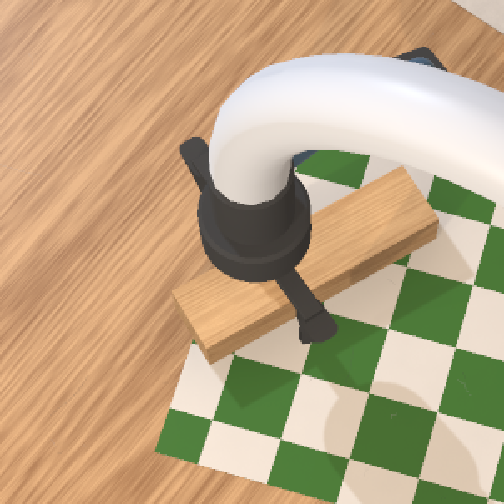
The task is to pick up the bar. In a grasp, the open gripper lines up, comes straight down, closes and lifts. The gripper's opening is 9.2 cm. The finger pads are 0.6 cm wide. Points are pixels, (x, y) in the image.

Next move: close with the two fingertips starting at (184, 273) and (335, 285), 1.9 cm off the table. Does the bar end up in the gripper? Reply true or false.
false
